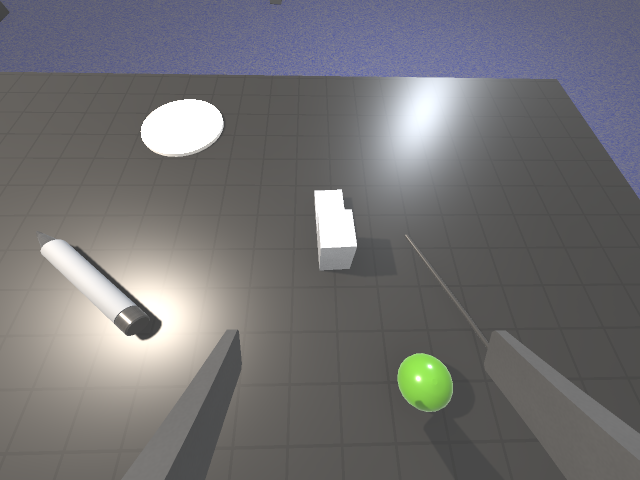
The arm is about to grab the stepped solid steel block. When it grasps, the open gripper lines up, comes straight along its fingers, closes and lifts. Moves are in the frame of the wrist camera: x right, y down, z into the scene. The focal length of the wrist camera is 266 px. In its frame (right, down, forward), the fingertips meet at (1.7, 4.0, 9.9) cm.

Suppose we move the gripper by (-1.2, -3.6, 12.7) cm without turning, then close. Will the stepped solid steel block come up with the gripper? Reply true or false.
true

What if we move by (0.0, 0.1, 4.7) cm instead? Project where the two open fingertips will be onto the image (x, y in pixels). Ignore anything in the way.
(266, 314) and (433, 315)

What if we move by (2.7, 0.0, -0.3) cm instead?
(315, 351) and (568, 351)
